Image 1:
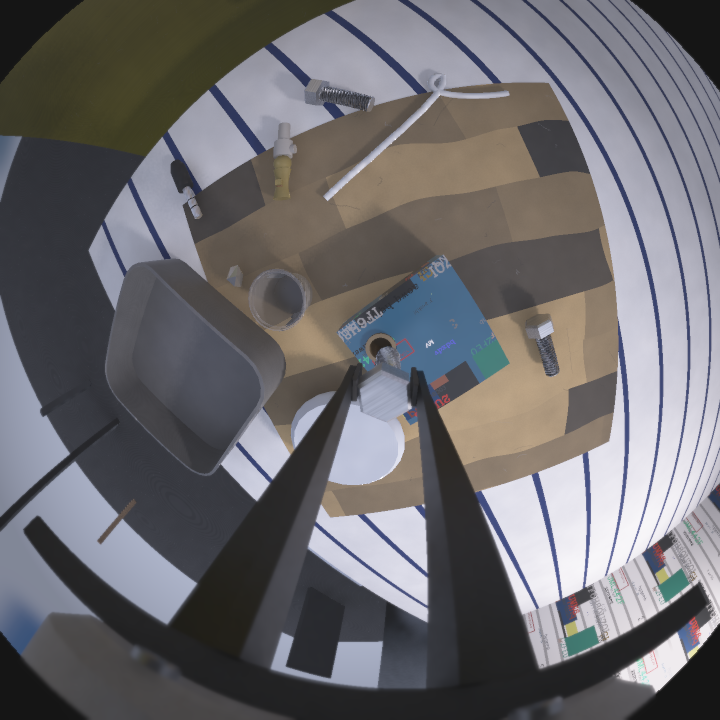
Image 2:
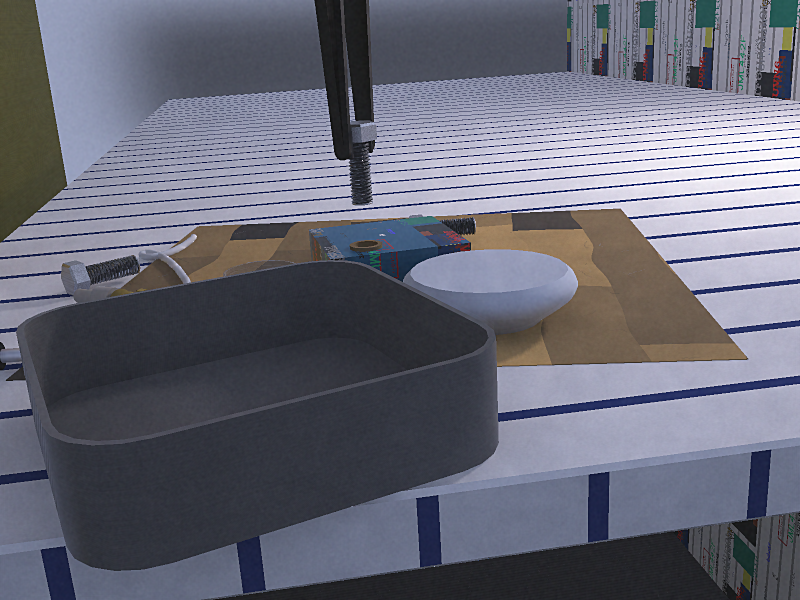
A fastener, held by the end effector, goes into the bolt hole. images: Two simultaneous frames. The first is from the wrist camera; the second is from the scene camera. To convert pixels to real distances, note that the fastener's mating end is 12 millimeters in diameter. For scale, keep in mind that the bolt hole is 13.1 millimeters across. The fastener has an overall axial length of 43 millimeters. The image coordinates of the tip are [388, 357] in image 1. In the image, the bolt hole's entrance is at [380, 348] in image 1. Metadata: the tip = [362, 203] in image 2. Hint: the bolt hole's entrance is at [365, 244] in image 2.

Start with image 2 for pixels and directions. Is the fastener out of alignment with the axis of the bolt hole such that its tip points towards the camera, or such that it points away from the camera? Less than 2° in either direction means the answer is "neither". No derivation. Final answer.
neither

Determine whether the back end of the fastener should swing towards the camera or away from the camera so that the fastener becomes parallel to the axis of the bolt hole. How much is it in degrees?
0°

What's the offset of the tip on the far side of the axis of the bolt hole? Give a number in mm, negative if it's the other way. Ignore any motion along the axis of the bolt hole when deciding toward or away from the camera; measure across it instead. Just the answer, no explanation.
5.4
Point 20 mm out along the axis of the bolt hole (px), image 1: [378, 361]
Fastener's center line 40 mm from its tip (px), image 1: [384, 395]
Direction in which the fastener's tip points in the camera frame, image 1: [0.14, -0.34, 0.93]
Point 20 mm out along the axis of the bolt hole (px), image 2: [363, 207]
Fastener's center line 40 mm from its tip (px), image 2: [356, 128]
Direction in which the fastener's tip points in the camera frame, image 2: [0.06, 0.95, 0.31]
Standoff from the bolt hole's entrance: 21.2 mm
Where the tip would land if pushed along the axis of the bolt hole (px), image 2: [365, 241]
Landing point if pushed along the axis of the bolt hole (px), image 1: [389, 344]

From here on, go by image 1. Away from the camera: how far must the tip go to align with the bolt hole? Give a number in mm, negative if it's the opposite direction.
3.1

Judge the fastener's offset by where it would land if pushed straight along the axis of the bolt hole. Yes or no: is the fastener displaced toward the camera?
Yes
